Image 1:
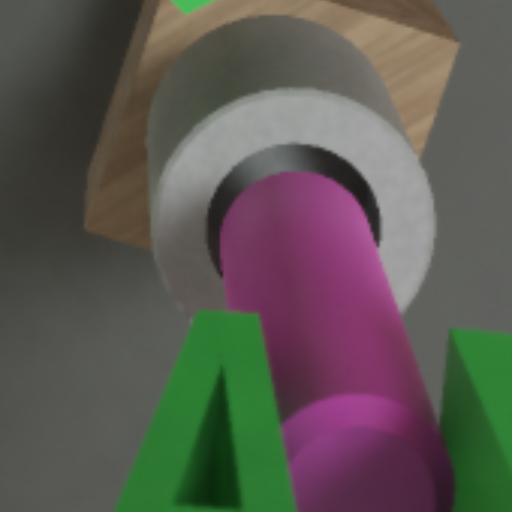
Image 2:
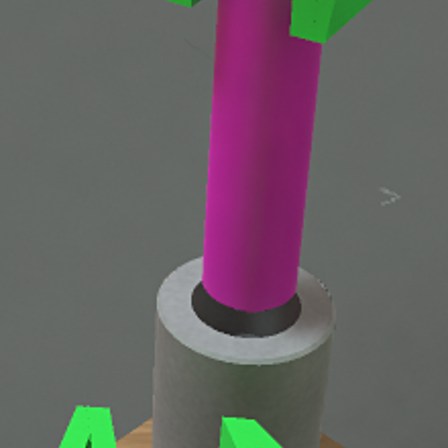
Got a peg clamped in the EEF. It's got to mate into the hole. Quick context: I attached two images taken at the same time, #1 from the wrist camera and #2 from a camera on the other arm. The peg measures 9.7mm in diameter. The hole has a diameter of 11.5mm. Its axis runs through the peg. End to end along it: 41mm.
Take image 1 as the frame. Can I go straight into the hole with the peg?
Yes. It's lined up and straight, so push it straight in.
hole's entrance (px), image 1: [293, 229]
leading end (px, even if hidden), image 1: [293, 239]
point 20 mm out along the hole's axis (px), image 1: [318, 333]
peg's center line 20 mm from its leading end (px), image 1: [319, 346]
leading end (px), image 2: [248, 289]
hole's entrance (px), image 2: [245, 302]
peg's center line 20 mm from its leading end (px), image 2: [261, 124]
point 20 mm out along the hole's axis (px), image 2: [259, 139]
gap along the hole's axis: 1.6 mm
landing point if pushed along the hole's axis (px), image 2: [247, 301]
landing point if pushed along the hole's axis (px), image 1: [292, 231]
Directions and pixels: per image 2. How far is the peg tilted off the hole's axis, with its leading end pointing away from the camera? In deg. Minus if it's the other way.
0
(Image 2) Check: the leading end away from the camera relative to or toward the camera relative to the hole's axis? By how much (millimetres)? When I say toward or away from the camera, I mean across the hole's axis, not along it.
away, 0.2 mm
